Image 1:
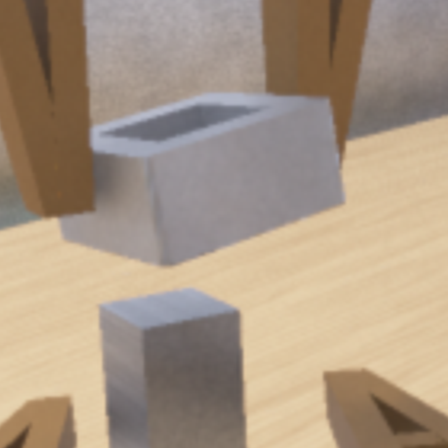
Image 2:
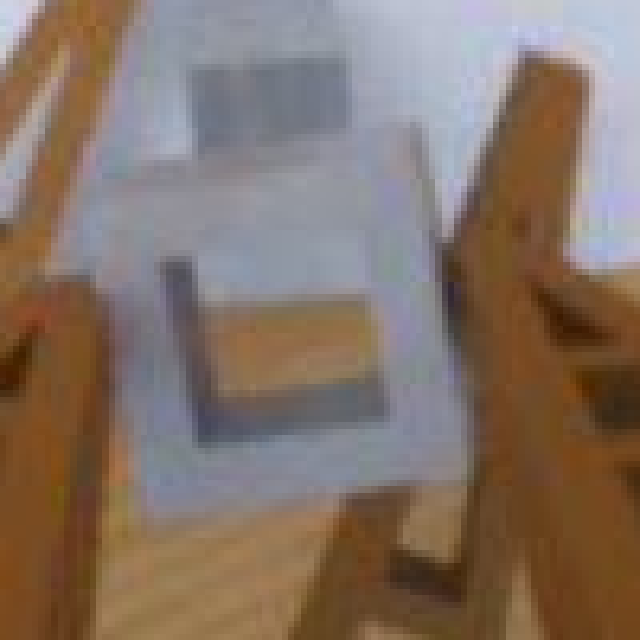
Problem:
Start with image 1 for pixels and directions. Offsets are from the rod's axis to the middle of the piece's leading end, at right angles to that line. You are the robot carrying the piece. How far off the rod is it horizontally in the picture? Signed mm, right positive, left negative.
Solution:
+4 mm
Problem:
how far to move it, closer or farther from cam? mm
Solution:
farther, 7 mm
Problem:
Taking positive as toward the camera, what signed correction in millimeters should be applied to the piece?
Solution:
-7 mm
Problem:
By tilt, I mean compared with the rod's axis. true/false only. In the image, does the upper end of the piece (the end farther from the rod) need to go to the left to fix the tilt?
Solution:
false
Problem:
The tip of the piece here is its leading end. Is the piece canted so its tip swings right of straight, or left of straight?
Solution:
Right
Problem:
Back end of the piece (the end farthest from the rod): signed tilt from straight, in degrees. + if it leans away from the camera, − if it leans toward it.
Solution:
-2°
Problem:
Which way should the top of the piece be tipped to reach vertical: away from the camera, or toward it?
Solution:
away
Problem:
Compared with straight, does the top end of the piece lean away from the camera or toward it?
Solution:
toward
